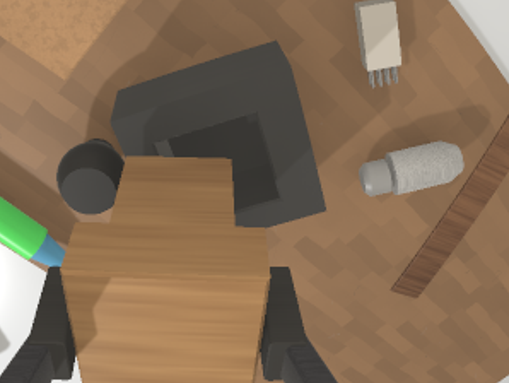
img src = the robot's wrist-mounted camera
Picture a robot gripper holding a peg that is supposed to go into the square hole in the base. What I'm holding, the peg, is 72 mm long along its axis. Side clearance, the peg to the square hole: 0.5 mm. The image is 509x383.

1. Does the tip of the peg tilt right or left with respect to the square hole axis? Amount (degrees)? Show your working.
Tip at (178, 200)
50 mm back along its center line: (170, 292)
If it were straight, that would be at (179, 289)
The difference has a component of 9.4 px left
At about 3.26 px/mm, that's 9.4 / 3.26 = 2.9 mm
Its rear end leans asin(2.9 / 50) = 3° that way, so its tip points right
Final answer: right, 3°

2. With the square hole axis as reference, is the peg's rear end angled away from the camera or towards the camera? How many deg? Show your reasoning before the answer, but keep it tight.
Tip at (178, 200)
50 mm back along its center line: (170, 292)
If it were straight, that would be at (179, 289)
The difference has a component of 2.0 px away from the camera
At about 2.42 px/mm, that's 2.0 / 2.42 = 0.8 mm
Its rear end leans asin(0.8 / 50) = 1° that way, so its tip points towards the camera
Final answer: away, 1°

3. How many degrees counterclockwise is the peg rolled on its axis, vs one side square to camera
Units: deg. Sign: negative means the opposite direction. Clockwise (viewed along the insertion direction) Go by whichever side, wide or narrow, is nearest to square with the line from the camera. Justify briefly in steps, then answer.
Across its tip, its midline runs from (129, 199) to (228, 202)
Square to the camera, that would run from (129, 196) to (228, 205)
So it's rolled about 4° counterclockwise
Final answer: +4

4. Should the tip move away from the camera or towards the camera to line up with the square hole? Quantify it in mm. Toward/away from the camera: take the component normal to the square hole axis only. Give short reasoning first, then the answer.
Tip at (178, 200), square hole at (219, 172)
Gap along the axis ≈ 7.5 mm
Pushed straight in, it lands at (178, 190)
Its miss has a component of 14.8 px away from the camera
Scale that way ≈ 2.22 px/mm
Offset = 14.8 / 2.22 = 6.7 mm
Final answer: towards, 6.7 mm

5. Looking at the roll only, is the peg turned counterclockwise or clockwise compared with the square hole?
clockwise

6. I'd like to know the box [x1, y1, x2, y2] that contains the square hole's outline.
[154, 113, 280, 225]

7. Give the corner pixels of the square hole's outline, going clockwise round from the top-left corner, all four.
(154, 144), (255, 113), (280, 199), (187, 225)

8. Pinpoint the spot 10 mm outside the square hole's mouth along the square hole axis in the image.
(221, 186)

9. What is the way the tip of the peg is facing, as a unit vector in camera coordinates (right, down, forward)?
[0.05, -0.59, 0.81]

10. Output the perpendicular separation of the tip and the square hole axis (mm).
17.5 mm
